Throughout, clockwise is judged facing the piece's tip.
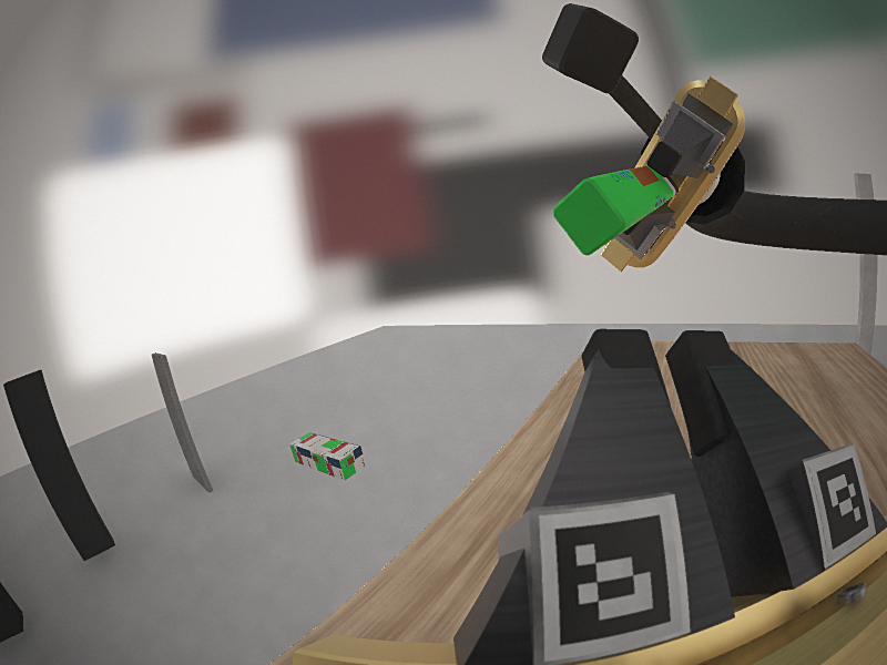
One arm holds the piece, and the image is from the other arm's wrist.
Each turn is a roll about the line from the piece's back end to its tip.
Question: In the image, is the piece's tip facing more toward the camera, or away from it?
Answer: Toward

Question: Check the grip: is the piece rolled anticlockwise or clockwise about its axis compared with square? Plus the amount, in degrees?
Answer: 17 degrees clockwise
